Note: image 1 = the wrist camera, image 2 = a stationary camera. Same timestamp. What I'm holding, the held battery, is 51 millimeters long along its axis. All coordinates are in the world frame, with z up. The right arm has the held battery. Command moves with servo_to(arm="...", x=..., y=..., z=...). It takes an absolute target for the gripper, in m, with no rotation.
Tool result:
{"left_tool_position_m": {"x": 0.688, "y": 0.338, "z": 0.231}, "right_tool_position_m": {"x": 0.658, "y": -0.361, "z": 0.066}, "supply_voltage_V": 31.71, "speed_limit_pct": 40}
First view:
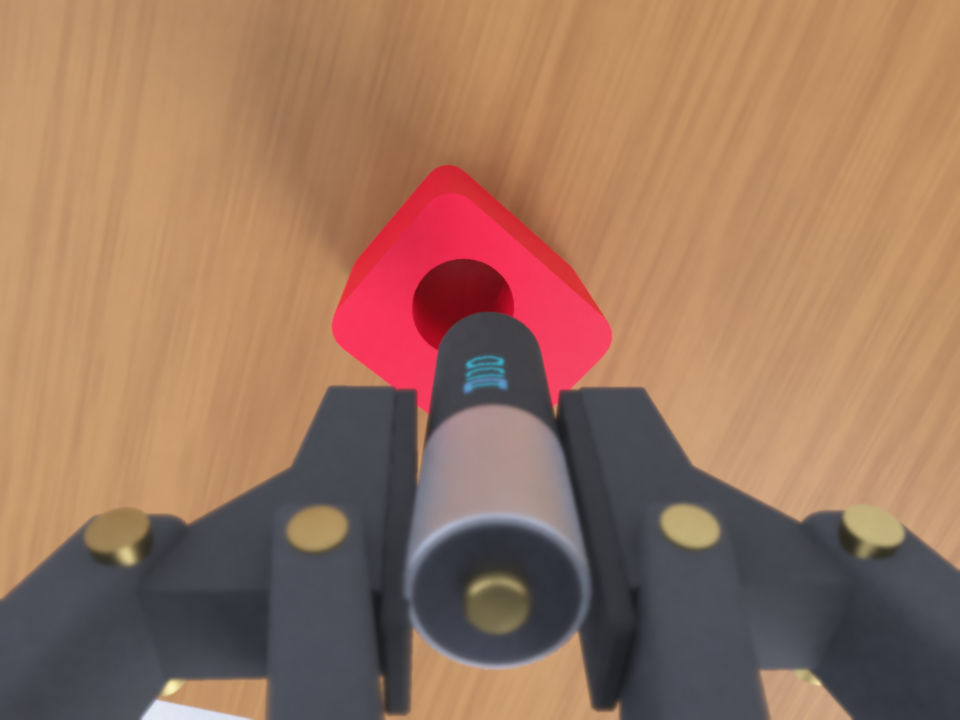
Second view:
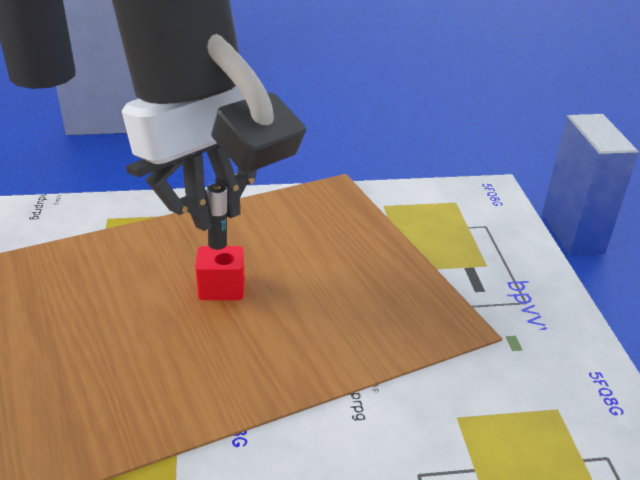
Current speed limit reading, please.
40%
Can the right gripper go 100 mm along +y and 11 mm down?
servo_to(arm="right", x=0.658, y=-0.261, z=0.055)
